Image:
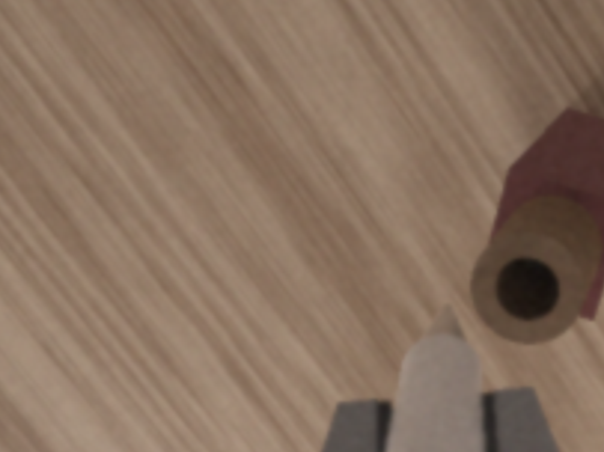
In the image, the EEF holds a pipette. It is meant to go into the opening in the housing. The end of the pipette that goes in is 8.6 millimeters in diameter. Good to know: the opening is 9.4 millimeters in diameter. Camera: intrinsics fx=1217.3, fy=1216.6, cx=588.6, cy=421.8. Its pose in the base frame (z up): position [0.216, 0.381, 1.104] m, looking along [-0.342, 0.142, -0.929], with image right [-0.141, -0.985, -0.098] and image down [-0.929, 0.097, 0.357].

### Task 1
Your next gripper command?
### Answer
Tilt the pipette's tail end 10.4° left, pivoting on its tip. Shift the pipette 11.0 mm right and 2.3 mm up in the image. Then guide it straight in.

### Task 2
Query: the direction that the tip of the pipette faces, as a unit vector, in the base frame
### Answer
[0.04, 0.18, -0.98]

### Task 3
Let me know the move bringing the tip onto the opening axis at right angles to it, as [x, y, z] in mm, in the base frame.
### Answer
[0.7, -11.2, 0.0]

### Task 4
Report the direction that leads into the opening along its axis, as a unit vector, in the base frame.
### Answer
[0.00, 0.00, -1.00]

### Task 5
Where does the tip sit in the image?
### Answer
(447, 309)

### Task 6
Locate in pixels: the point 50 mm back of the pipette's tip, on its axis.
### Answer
(435, 447)

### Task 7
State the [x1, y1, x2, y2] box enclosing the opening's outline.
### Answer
[495, 257, 559, 320]

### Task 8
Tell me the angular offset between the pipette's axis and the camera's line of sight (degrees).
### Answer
16.8°

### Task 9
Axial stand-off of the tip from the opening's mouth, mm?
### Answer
3.6 mm

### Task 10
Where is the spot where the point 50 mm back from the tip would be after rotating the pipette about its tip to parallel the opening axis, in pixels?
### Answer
(348, 439)

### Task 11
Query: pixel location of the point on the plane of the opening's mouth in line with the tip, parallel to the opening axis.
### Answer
(452, 302)

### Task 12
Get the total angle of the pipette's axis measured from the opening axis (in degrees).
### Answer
10.5°
